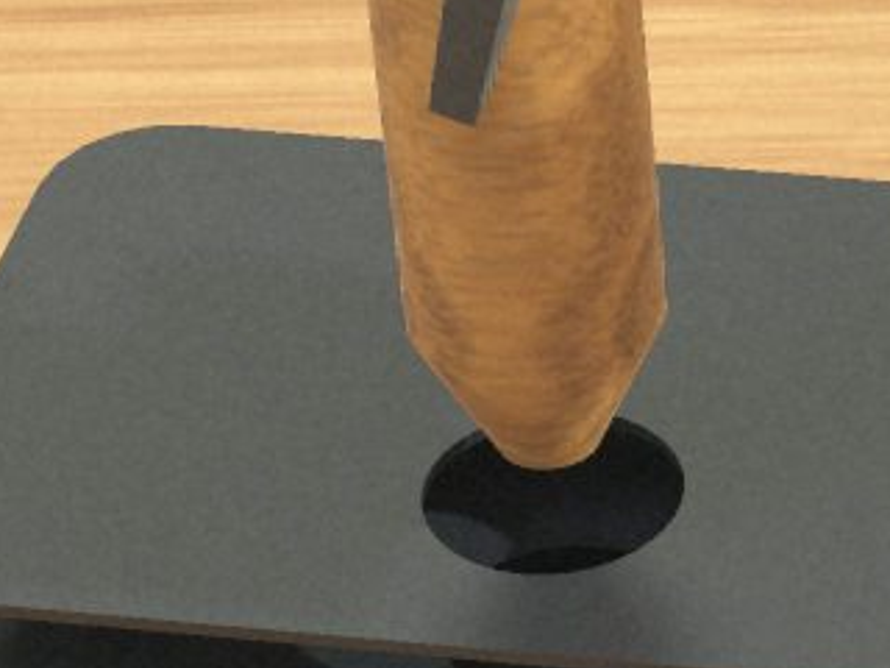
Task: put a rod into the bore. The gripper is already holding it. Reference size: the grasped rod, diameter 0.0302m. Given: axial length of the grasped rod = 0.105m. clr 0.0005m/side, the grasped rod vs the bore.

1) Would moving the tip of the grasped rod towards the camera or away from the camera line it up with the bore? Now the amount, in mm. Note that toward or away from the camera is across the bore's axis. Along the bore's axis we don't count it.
Away, 1.8 mm
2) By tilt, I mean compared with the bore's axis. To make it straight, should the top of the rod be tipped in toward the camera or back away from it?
It should be tipped 3.5 degrees in toward the camera.
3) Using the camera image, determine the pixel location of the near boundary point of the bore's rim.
[561, 573]
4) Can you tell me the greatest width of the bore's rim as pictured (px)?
264 px
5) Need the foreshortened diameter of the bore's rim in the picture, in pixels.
163 px
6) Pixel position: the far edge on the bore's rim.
[545, 410]
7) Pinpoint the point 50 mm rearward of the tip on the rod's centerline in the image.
[512, 74]
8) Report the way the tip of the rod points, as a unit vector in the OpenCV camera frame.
[0.01, 0.83, 0.56]
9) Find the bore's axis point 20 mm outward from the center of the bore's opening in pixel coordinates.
[539, 357]
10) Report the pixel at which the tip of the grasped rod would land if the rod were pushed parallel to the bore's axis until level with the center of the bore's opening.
[555, 500]
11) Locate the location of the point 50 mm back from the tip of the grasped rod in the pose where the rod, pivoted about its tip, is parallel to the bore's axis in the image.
[514, 89]
